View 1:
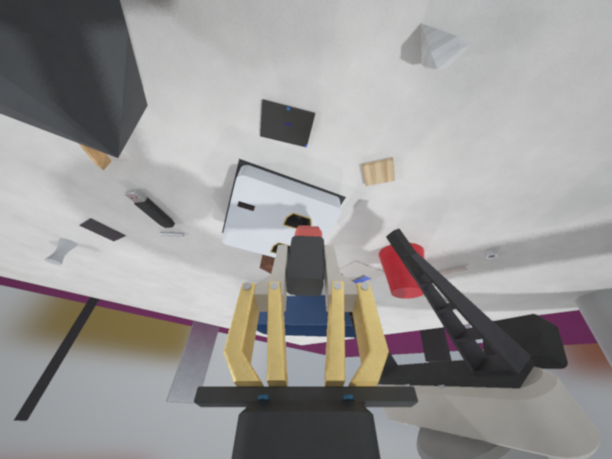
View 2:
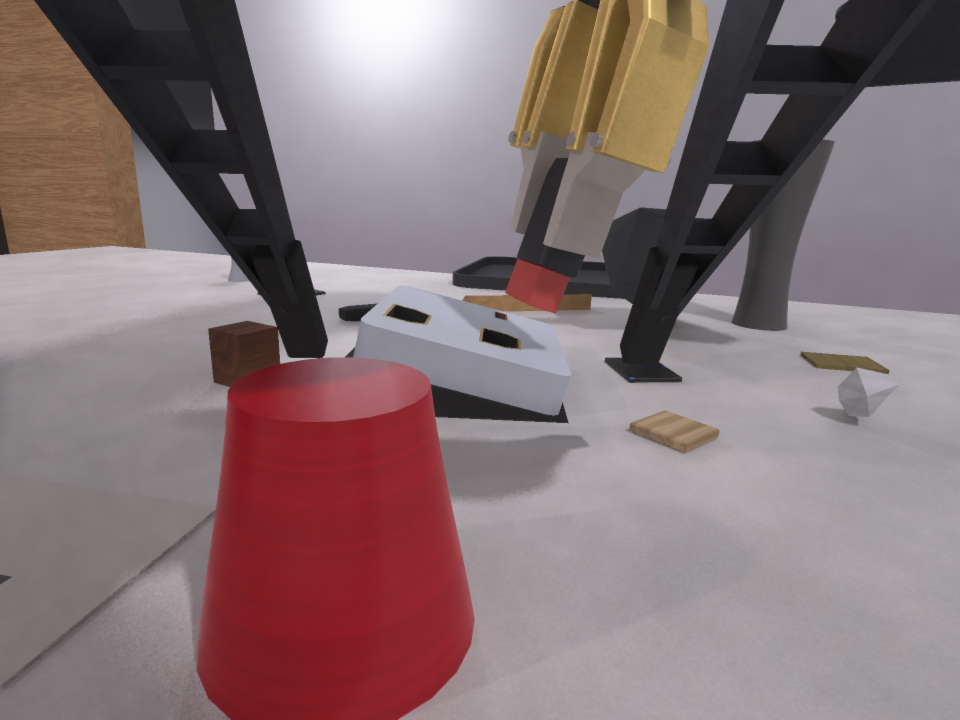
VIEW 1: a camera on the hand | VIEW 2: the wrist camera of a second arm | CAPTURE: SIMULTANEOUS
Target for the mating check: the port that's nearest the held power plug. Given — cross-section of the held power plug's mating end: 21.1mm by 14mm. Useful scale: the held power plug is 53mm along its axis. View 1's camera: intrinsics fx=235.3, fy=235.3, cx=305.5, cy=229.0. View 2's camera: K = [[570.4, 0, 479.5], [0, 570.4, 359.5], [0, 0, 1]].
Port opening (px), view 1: (298, 222)
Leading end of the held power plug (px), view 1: (308, 233)
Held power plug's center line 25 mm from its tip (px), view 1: (306, 255)
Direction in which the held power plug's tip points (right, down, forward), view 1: [0.06, -0.59, 0.81]
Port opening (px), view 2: (500, 339)
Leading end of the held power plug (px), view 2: (531, 304)
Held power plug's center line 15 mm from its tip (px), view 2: (545, 266)
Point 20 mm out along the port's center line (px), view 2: (514, 290)
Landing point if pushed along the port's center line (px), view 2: (518, 347)
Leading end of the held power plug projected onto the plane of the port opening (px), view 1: (308, 218)
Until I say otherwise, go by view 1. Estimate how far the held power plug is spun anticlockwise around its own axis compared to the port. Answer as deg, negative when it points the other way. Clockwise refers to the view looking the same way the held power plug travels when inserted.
22
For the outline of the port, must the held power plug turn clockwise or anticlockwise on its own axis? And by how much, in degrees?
22° clockwise
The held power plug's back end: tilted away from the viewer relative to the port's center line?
No
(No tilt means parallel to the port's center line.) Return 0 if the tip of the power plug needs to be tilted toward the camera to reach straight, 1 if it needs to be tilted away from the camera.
0
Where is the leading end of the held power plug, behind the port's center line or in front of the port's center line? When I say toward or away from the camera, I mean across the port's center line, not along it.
In front
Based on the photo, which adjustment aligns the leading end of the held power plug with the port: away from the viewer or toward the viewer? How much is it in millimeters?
5 mm away
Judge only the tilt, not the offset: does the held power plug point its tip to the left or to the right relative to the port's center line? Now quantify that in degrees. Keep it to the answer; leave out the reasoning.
4° right
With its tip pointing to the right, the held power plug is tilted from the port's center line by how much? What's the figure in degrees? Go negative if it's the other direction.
4
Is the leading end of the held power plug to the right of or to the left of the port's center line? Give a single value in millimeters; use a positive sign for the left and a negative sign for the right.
-8
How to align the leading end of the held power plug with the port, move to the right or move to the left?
Left
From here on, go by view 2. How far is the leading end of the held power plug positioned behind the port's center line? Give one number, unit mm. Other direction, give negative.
-5
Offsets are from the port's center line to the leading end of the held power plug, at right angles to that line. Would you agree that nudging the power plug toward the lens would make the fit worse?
Yes
